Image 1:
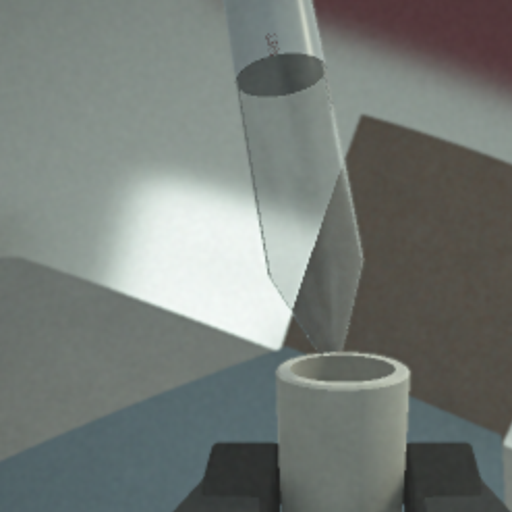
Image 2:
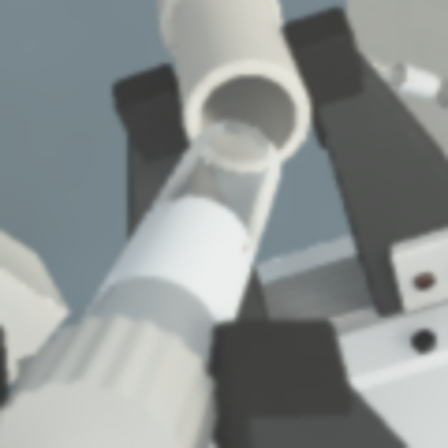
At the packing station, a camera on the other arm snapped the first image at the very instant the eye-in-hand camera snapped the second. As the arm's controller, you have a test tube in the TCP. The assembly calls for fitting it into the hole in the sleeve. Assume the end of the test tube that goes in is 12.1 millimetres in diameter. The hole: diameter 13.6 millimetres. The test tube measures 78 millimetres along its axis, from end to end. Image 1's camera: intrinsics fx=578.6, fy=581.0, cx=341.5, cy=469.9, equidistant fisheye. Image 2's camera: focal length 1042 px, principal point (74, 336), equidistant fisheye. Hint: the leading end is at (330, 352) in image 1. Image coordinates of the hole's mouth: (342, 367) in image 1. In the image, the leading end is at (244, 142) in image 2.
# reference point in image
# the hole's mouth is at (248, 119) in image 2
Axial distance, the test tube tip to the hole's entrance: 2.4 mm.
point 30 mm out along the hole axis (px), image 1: (344, 131)
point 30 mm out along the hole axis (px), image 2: (280, 238)
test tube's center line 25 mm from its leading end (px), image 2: (214, 206)
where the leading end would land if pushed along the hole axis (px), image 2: (242, 134)
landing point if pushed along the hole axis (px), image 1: (330, 371)
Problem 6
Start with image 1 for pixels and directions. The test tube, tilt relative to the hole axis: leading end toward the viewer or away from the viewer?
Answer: toward
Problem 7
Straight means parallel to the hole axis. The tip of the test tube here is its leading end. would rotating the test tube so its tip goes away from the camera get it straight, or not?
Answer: yes
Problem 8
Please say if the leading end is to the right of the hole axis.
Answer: no
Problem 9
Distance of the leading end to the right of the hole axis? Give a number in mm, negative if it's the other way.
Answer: -1.5
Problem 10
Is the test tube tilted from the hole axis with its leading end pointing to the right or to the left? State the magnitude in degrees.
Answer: 10° right
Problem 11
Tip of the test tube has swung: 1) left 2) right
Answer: 2
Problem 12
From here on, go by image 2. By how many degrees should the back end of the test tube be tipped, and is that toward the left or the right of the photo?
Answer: 11°, toward the right.
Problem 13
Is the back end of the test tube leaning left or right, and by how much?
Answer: Left, 11°
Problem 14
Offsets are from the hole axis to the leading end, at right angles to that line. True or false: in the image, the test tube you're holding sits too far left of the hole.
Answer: True
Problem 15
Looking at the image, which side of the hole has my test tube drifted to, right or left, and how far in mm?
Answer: Left, 1.3 mm
